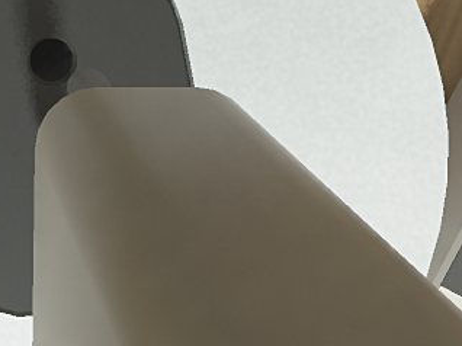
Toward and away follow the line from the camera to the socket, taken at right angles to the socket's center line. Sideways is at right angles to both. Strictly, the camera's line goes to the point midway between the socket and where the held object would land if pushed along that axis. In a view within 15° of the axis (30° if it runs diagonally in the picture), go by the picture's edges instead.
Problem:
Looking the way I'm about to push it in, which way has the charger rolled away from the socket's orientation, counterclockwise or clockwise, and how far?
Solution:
Clockwise, 12°.

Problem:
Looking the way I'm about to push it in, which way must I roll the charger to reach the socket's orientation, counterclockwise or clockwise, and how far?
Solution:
Counterclockwise, 12°.
